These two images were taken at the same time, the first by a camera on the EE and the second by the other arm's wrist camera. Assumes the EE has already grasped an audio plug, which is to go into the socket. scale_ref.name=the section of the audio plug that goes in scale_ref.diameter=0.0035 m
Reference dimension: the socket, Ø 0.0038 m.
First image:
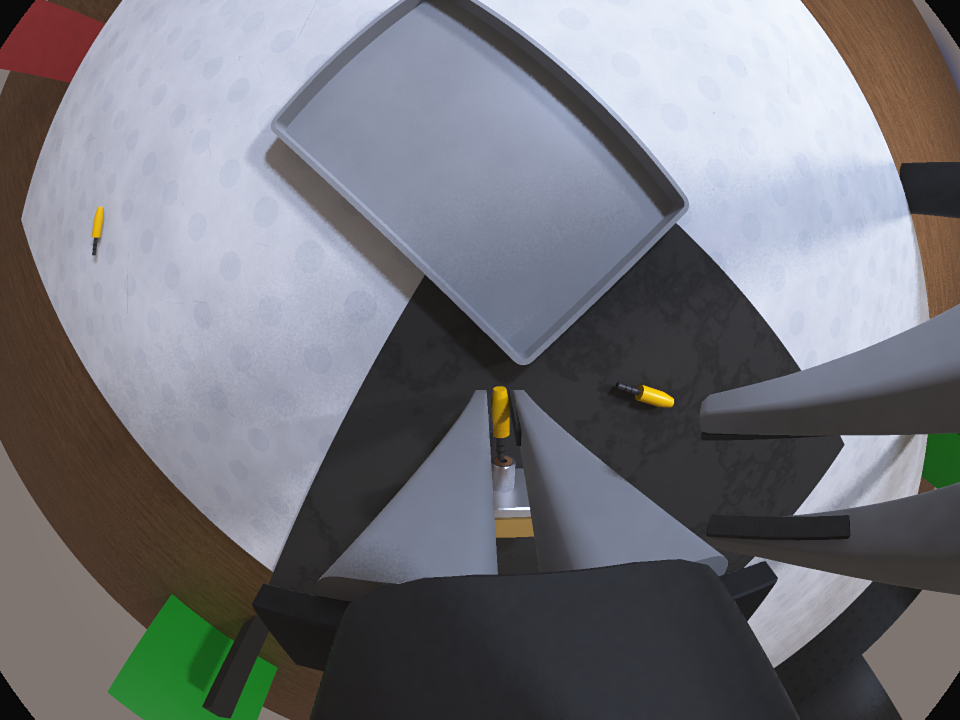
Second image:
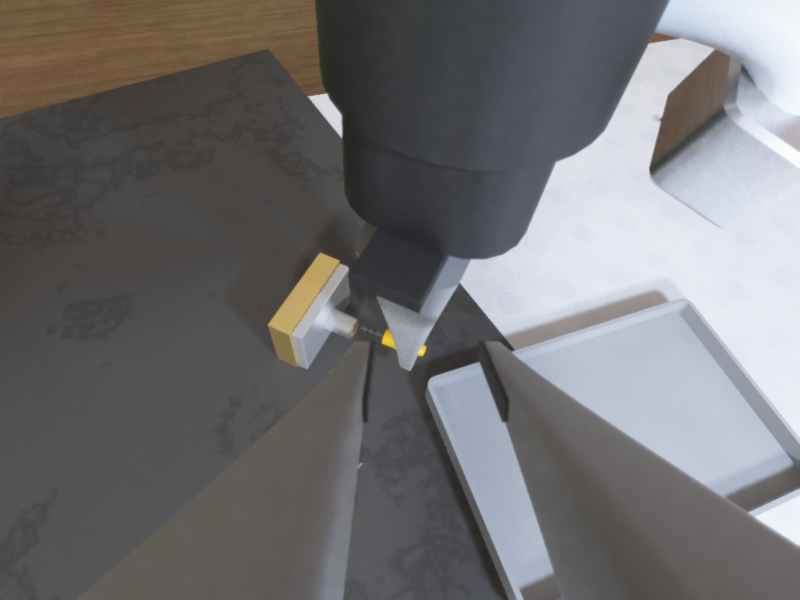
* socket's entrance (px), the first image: (503, 460)
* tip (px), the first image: (500, 458)
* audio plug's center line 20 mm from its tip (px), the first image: (500, 421)
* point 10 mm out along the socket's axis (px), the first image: (504, 442)
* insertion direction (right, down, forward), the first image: [0.00, 0.96, 0.29]
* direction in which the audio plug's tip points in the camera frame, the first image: [0.04, 0.94, 0.33]
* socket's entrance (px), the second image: (354, 329)
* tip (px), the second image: (360, 326)
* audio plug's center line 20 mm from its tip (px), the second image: (395, 340)
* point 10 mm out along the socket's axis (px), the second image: (371, 337)
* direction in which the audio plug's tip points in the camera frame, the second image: [-0.92, -0.34, 0.19]
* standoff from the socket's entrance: 3.0 mm
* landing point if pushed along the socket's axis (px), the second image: (355, 324)
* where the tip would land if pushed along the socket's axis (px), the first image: (500, 464)
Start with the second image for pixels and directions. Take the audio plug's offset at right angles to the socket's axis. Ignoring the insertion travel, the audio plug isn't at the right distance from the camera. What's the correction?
Move it farther from the camera.
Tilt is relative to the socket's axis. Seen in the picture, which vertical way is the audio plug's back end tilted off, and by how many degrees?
Up, 3°
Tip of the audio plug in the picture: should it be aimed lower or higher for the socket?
higher
